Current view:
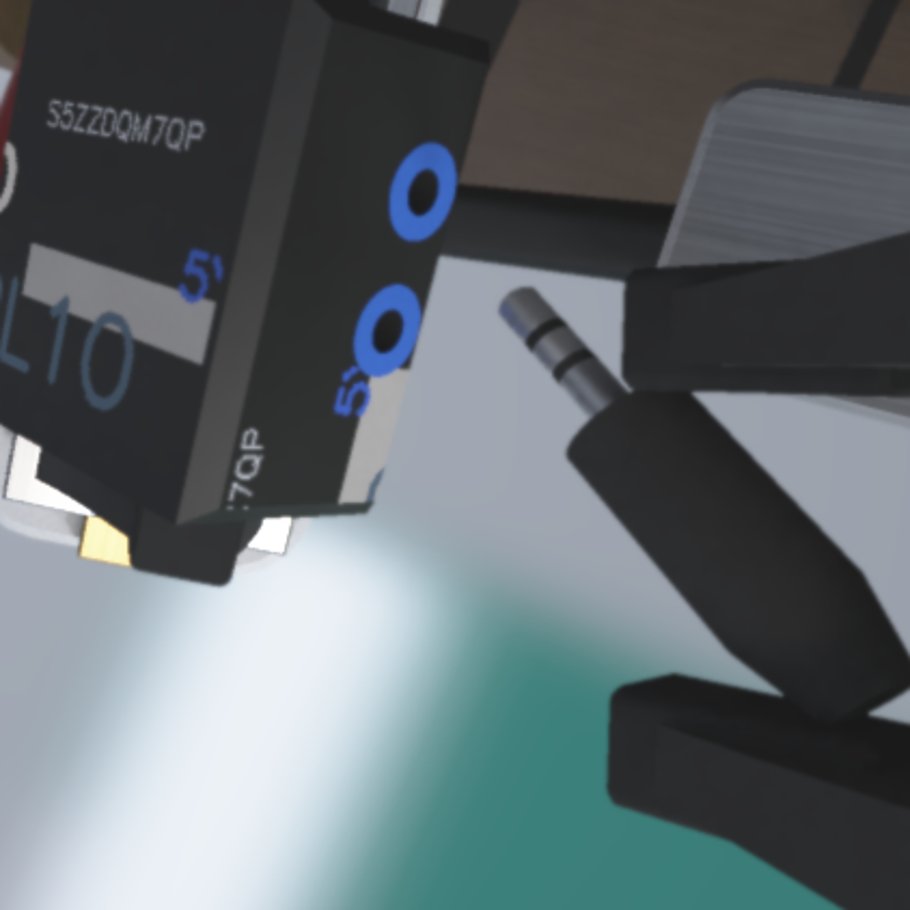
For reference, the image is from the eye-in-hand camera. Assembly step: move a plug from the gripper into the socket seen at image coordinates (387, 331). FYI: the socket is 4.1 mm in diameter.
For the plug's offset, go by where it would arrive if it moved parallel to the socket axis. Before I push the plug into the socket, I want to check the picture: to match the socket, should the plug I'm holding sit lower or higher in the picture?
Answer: lower
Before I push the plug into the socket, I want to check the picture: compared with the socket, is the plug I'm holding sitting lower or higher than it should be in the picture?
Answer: higher
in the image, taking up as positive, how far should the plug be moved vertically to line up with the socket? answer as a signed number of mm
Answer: -6 mm
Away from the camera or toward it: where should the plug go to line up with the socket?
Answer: Toward it
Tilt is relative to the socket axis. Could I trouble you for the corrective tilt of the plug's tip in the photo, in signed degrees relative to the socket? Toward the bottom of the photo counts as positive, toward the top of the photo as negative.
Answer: +31°
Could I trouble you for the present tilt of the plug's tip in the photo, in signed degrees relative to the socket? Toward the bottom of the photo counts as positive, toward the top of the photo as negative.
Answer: -31°
